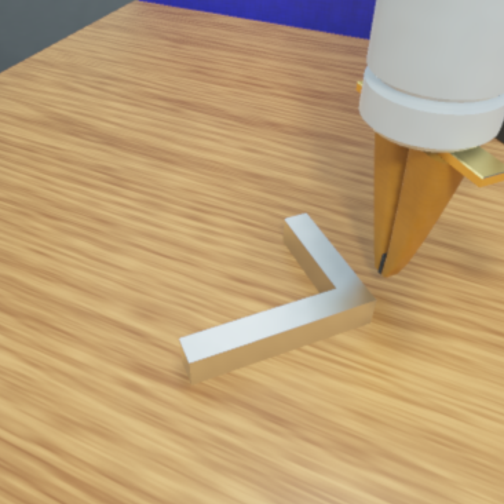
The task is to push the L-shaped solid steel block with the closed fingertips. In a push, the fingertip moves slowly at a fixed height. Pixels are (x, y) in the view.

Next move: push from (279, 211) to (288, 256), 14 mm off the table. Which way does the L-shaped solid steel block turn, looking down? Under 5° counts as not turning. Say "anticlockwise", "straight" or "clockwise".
straight
